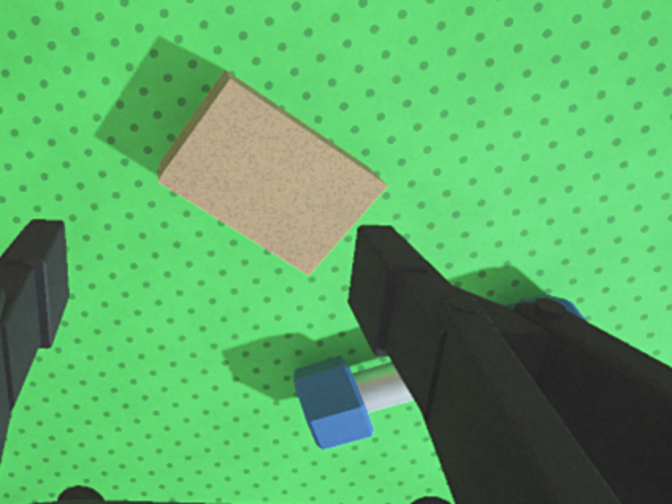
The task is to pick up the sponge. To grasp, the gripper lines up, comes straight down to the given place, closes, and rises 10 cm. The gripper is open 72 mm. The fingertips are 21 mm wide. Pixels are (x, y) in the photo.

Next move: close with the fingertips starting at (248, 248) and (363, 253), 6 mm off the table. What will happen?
It slips out as the fingers close.
